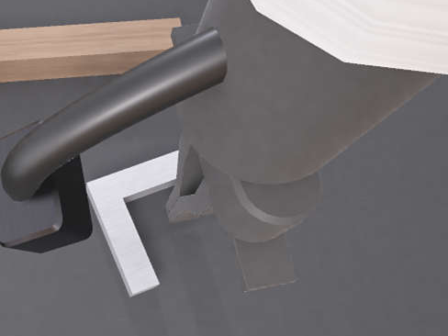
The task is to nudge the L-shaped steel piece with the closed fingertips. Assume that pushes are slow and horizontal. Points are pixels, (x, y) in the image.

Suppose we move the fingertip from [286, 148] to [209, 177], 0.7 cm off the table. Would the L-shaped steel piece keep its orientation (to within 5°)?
Yes.
